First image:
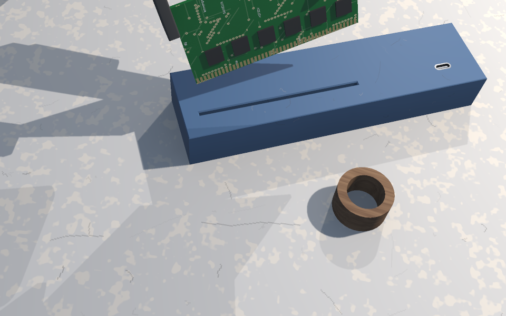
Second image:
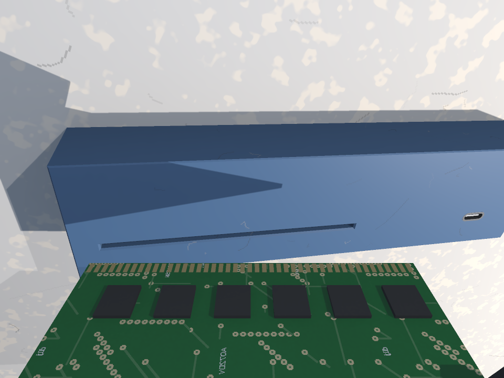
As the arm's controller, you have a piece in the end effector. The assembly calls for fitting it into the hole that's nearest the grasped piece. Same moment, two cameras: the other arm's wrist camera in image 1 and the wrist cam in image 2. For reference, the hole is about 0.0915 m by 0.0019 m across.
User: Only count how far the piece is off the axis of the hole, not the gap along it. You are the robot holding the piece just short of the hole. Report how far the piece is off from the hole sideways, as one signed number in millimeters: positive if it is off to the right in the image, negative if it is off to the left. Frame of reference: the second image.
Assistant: +2 mm
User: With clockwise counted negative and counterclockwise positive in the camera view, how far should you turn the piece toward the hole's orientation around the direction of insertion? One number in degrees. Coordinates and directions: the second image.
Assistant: -4°
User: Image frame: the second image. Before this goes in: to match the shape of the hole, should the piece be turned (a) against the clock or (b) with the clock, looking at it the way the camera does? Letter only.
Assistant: b
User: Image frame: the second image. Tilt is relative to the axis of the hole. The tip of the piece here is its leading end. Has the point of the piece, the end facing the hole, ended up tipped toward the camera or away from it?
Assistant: Away from it
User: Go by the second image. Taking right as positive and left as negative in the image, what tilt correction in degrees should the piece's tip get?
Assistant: -10°
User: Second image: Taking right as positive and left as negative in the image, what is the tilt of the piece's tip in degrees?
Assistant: 10°
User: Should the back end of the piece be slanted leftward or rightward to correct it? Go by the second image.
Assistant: It should be slanted rightward.
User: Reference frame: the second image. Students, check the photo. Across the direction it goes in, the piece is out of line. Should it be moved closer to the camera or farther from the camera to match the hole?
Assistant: Farther
